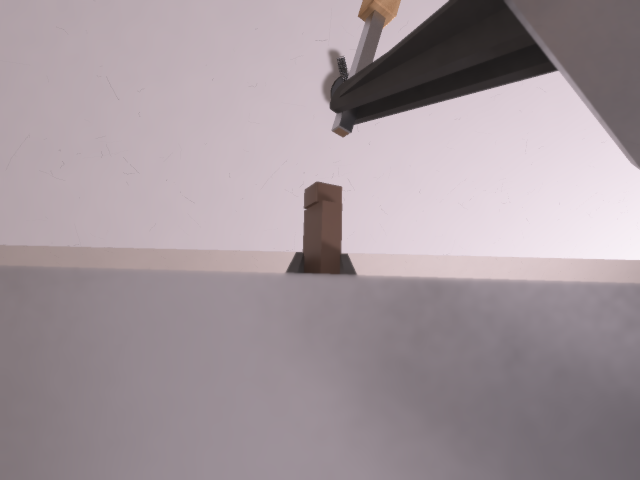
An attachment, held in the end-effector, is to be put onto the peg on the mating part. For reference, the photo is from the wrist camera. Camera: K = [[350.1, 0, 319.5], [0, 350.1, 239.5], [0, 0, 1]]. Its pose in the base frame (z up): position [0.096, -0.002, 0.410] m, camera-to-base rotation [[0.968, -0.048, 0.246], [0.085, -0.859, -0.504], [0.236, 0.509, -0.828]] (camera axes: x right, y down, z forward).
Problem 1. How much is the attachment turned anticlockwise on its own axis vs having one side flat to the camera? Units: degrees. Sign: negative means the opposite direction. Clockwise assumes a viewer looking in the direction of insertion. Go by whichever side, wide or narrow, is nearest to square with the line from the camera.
-27

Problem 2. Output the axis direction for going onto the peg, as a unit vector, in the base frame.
[0.37, 0.72, -0.59]

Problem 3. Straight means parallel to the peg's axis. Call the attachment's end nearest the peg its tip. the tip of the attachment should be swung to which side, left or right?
right

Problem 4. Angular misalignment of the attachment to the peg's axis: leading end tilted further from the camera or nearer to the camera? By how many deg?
nearer, 1 degree

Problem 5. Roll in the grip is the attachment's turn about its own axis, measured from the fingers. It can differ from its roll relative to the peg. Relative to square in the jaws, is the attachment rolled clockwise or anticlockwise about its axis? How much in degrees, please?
clockwise, 27 degrees

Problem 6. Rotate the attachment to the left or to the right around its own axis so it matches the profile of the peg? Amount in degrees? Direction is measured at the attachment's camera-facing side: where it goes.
right, 2 degrees

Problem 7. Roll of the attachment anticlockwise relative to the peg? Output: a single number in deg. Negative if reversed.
2

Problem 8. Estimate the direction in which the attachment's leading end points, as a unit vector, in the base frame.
[0.12, 0.75, -0.65]

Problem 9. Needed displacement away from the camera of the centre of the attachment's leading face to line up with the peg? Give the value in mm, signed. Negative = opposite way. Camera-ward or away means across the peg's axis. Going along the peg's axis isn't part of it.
5.0

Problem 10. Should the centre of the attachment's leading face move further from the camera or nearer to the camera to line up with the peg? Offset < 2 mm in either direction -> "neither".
further

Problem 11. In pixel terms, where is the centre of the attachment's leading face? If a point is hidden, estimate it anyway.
(323, 187)

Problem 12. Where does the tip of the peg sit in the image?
(341, 132)

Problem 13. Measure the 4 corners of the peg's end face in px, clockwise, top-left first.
(332, 131), (339, 127), (349, 133), (342, 137)

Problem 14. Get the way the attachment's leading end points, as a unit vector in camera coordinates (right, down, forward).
[0.03, -0.98, 0.19]

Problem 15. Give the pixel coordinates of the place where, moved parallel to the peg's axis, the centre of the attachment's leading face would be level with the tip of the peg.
(341, 126)

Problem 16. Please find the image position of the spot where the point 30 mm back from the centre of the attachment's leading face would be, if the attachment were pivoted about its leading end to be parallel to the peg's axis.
(301, 257)
